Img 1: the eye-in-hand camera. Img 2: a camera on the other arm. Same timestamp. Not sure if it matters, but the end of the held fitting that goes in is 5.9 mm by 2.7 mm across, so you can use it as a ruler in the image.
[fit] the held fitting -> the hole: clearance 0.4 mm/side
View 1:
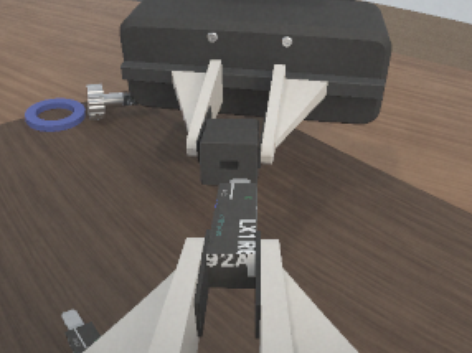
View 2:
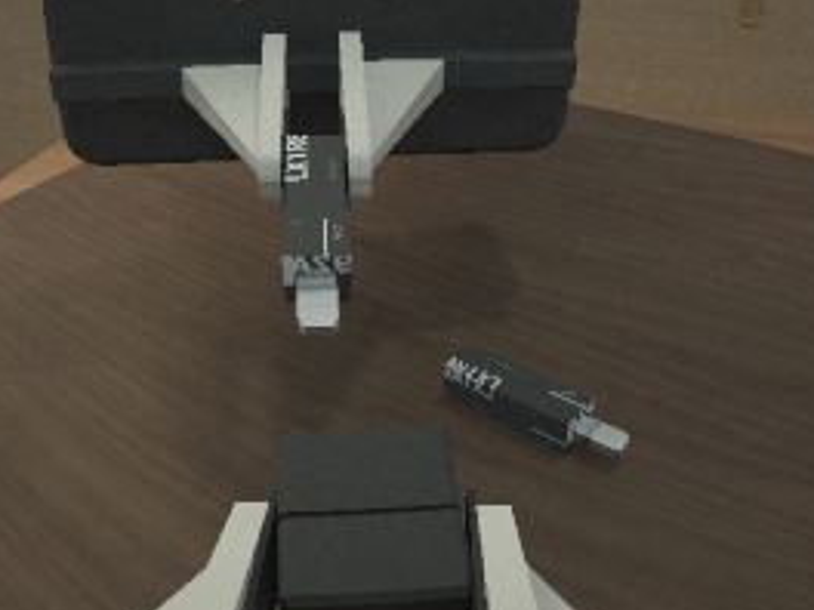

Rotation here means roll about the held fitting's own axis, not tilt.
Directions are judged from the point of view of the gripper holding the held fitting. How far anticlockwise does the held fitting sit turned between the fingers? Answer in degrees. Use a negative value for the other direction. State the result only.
1.2

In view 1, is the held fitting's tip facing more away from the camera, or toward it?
away
